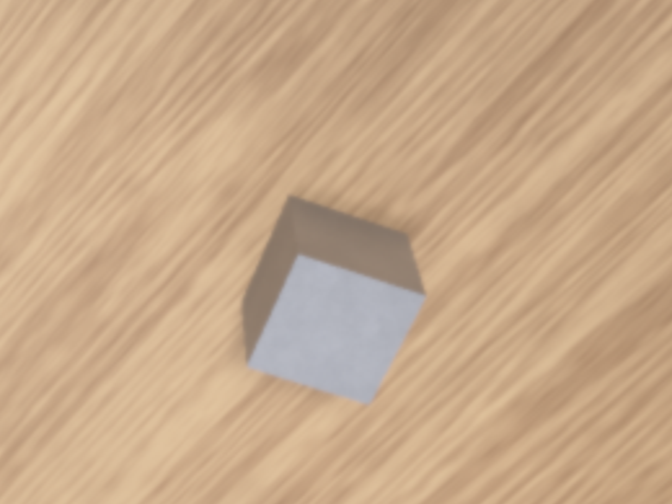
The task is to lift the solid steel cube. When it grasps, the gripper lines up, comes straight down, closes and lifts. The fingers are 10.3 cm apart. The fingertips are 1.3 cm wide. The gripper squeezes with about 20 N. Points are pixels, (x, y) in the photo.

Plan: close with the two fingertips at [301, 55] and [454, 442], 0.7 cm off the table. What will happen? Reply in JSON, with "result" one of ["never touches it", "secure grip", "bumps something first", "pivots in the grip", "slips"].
{"result": "slips"}
